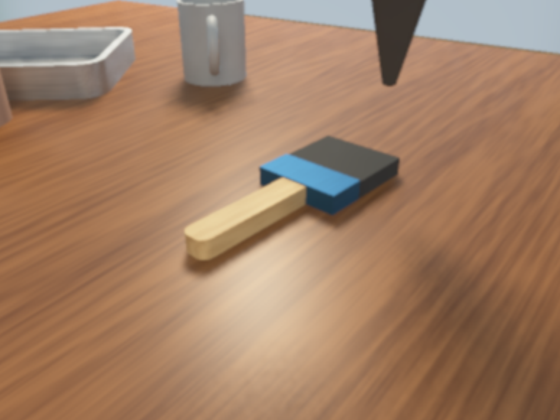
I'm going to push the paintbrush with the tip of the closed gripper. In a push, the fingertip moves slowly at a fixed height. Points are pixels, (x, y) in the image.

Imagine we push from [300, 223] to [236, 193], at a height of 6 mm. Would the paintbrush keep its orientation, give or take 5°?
No
